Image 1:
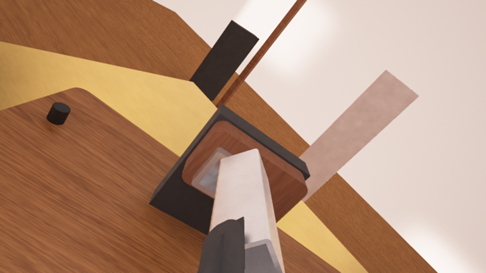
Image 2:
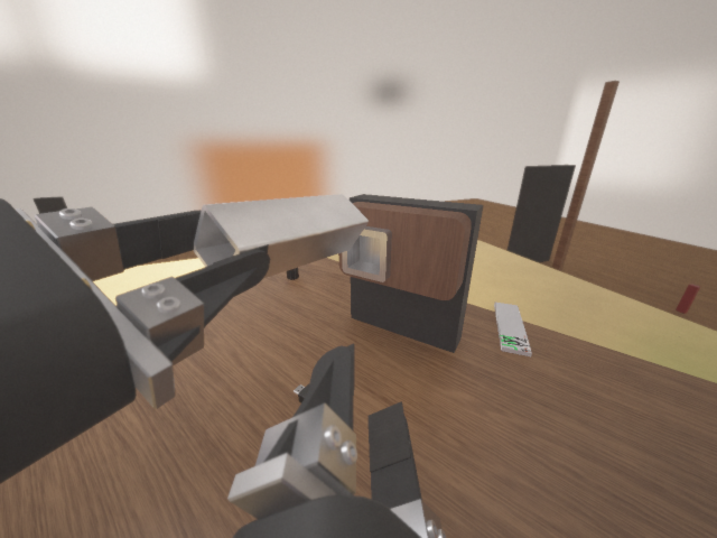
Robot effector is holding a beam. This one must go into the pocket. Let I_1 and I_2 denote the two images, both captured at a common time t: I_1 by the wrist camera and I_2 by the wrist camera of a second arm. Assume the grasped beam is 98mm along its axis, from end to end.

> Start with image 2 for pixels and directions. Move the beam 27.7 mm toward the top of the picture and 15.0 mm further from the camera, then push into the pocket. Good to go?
No. That move goes the wrong way. Swing the beam's rear end 6.0° toward the bottom of the picture, pivoting on its leading end. Twist it 34.3° anticlockwise, as seen from its rear end. Shift the beam 27.7 mm toward the bottom of the picture and 15.0 mm further from the camera. Then push it straight in.

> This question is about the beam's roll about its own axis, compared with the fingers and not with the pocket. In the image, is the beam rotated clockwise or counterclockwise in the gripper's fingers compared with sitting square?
clockwise

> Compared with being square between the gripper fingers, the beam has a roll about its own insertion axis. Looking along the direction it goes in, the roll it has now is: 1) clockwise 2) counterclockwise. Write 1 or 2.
1
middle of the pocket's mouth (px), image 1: (223, 180)
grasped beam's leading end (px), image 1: (244, 170)
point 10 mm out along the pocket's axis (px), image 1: (222, 187)
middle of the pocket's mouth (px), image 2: (363, 254)
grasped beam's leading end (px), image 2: (345, 222)
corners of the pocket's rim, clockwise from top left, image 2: (346, 233), (380, 238), (379, 275), (347, 267)
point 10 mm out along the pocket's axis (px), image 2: (356, 257)
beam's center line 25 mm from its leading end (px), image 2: (321, 227)
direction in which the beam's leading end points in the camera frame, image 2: [0.58, -0.25, 0.78]
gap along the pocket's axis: 23.6 mm
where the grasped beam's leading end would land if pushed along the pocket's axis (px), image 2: (361, 216)
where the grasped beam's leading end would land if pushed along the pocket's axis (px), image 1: (244, 155)
